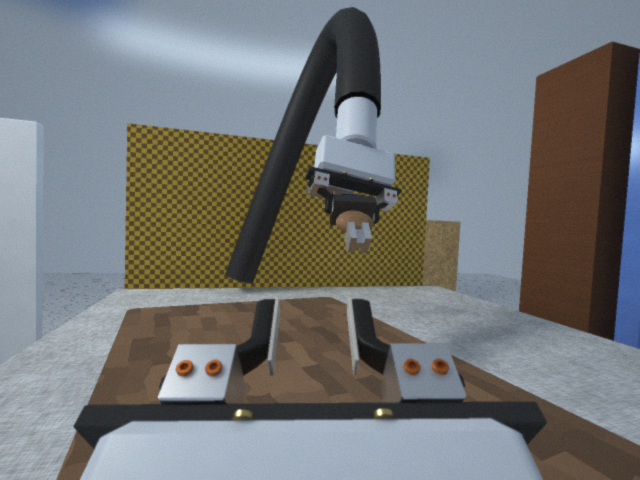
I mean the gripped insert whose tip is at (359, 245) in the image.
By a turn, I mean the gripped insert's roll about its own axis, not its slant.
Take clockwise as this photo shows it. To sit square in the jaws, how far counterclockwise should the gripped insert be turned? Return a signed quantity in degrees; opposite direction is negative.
-11
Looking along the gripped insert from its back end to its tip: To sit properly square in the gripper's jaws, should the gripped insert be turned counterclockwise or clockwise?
counterclockwise
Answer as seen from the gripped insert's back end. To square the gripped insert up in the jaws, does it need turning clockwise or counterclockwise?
counterclockwise
